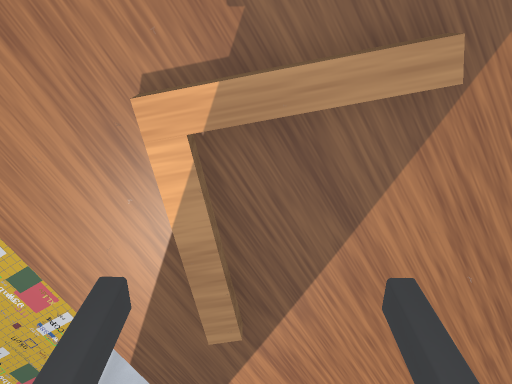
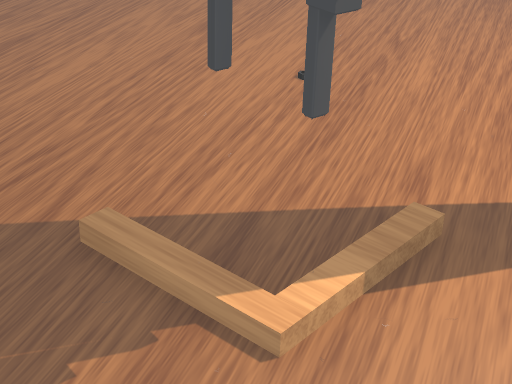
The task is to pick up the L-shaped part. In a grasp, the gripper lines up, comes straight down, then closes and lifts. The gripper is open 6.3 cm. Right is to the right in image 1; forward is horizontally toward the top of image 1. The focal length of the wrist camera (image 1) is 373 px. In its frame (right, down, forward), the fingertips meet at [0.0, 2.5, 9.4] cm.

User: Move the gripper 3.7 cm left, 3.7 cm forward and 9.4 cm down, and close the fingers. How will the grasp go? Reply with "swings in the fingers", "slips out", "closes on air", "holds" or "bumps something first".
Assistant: bumps something first
